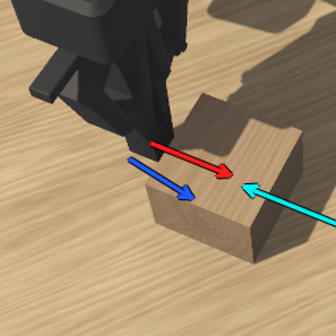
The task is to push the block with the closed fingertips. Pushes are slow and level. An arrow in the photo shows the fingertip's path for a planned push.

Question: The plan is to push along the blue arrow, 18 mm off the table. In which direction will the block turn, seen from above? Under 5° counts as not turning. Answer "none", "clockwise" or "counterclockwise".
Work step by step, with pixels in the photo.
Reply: The push goes from [130, 159] to [191, 197].
In the photo, it goes mostly right.
The center of mass is at [227, 177].
The push's line passes below the center of mass.
Pushing right, below the center of mass, turns it counterclockwise.
Answer: counterclockwise
